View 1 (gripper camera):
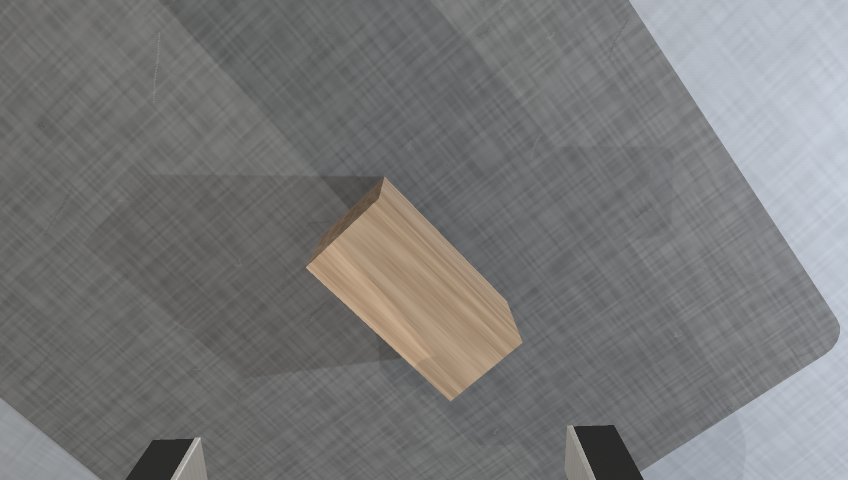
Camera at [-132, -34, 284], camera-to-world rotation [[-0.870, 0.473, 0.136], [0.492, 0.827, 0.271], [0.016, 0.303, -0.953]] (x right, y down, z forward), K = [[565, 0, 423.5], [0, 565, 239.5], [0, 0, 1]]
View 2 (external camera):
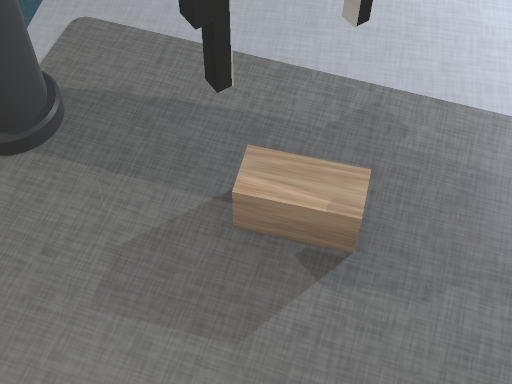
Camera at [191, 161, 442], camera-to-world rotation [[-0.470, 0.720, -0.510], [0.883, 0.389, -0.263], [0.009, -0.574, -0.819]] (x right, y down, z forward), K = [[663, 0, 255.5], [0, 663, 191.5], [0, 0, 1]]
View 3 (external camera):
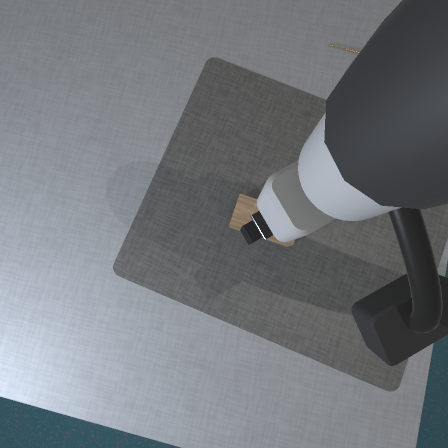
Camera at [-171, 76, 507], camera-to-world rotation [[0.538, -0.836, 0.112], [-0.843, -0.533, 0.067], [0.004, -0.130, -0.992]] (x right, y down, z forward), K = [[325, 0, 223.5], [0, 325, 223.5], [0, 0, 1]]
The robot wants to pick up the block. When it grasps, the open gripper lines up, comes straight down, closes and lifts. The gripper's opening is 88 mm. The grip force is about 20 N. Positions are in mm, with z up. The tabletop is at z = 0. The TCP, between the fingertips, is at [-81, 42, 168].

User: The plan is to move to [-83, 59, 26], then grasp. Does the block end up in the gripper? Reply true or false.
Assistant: true

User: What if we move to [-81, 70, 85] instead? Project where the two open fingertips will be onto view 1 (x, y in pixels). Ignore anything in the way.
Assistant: [319, 368] and [541, 361]
